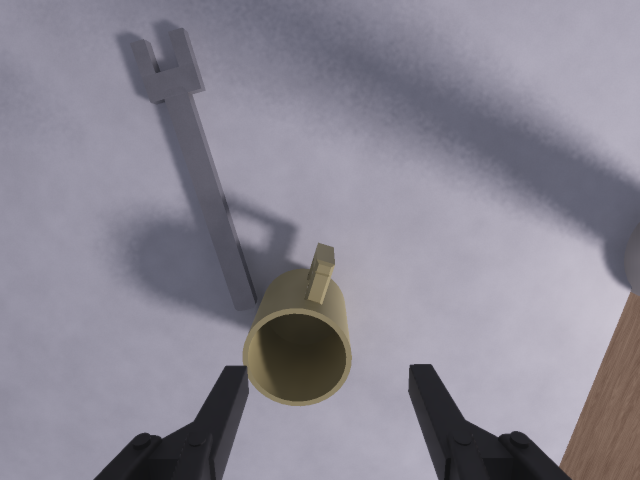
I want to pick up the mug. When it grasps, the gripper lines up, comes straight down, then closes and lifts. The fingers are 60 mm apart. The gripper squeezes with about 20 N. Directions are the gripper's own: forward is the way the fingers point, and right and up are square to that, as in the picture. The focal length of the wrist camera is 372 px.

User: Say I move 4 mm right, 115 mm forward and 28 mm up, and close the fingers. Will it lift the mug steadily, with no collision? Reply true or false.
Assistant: false
